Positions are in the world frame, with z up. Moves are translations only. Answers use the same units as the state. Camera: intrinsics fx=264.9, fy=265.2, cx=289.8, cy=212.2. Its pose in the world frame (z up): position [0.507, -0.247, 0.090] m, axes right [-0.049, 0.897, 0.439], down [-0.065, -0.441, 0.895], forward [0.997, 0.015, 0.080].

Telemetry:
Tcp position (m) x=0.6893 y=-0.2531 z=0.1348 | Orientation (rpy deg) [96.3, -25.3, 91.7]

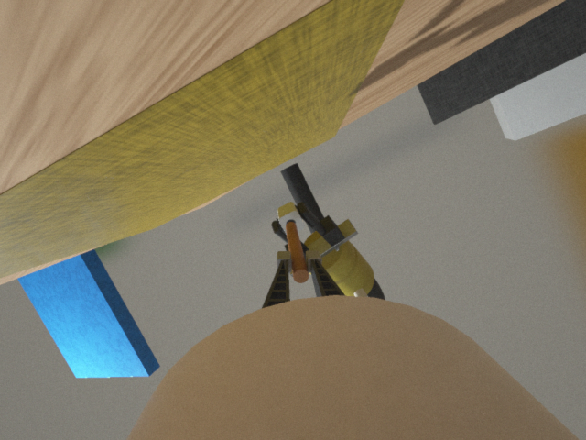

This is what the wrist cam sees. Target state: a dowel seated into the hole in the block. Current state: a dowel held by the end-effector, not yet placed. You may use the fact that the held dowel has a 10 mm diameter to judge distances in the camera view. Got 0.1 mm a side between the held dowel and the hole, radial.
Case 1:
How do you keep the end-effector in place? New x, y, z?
x=0.6893 y=-0.2531 z=0.1348
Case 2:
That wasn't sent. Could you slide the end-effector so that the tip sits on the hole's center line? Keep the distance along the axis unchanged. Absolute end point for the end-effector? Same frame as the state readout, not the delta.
x=0.6897 y=-0.2527 z=0.1370
